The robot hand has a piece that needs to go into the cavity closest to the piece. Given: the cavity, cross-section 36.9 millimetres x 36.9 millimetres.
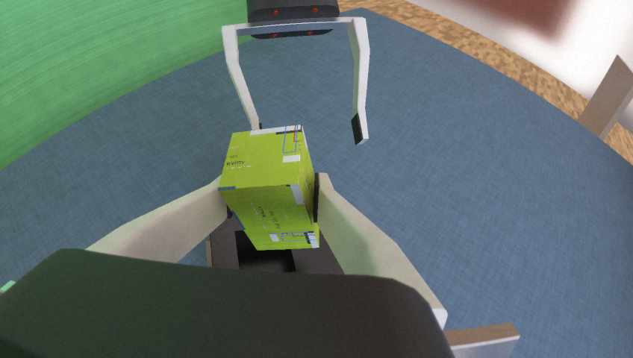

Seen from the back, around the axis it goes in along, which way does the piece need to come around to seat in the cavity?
Counterclockwise
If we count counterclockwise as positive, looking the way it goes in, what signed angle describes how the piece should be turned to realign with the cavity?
15°
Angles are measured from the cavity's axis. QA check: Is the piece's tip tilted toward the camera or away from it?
The tip is tilted 4° away from the camera.
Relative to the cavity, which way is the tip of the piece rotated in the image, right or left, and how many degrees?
Right, 17 degrees
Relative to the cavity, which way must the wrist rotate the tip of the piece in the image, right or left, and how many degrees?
Left, 17 degrees
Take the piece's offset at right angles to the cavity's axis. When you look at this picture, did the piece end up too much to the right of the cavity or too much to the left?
right
